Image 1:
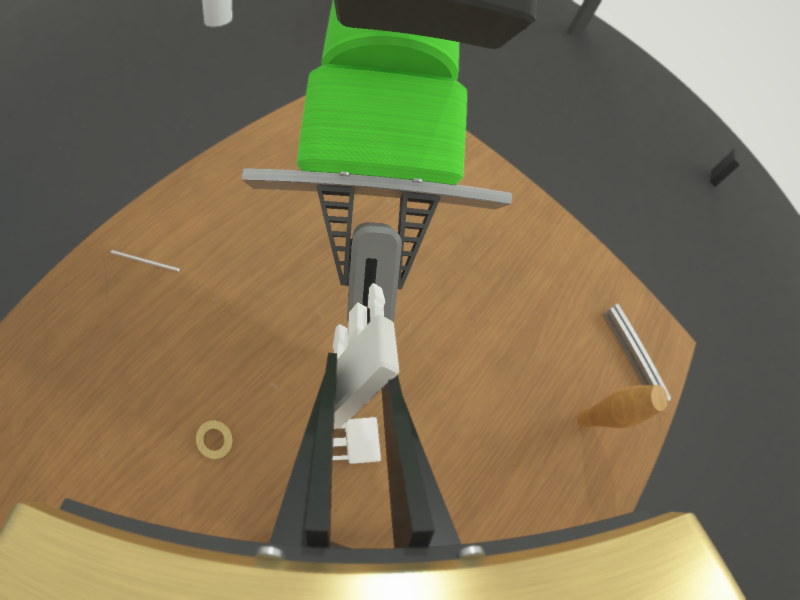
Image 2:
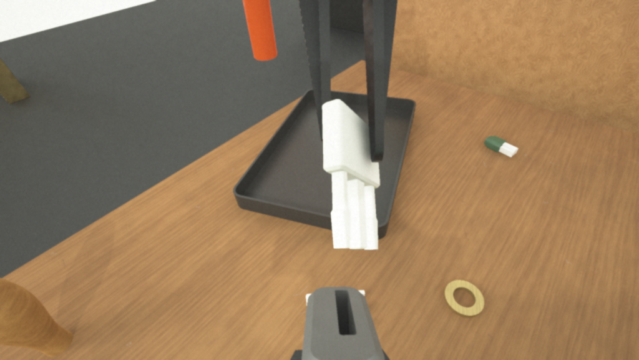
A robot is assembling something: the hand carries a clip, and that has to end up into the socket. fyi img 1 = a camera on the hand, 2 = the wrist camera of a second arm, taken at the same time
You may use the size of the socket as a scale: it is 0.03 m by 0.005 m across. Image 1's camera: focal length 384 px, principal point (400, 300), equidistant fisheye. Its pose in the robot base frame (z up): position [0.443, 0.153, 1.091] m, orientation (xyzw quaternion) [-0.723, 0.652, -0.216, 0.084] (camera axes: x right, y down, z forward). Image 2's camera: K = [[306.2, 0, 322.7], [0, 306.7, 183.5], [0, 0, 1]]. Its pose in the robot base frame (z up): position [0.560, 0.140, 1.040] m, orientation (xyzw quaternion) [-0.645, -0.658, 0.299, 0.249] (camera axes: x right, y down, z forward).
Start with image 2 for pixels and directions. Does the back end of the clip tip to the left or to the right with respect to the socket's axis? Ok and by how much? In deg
left, 2°

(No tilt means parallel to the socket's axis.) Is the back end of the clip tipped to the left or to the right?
left

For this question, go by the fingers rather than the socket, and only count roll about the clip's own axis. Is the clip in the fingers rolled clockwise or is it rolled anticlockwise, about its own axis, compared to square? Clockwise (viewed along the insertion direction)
clockwise

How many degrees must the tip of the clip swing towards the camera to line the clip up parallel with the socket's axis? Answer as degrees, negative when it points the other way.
-18

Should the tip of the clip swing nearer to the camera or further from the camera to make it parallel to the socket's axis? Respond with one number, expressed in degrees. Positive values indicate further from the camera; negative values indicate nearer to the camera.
18

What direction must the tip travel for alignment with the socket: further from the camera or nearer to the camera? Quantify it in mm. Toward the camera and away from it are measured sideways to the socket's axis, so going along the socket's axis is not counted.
nearer, 3 mm

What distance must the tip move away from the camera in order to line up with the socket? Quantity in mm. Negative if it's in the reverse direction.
-3

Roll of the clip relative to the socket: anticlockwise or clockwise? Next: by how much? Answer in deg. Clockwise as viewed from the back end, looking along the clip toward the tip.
clockwise, 31°
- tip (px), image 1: (357, 309)
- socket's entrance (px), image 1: (368, 292)
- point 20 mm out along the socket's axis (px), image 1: (371, 305)
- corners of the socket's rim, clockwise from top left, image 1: (365, 257), (377, 258), (371, 324), (360, 323)
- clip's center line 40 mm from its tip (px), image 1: (357, 384)
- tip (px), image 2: (358, 248)
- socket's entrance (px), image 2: (344, 309)
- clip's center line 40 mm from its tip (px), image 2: (352, 136)
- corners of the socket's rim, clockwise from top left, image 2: (334, 290), (347, 289), (357, 334), (339, 335)
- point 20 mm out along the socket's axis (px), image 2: (343, 249)
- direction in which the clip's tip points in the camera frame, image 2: [0.02, 0.97, -0.24]
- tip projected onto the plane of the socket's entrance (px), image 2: (358, 305)
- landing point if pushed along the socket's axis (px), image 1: (357, 296)
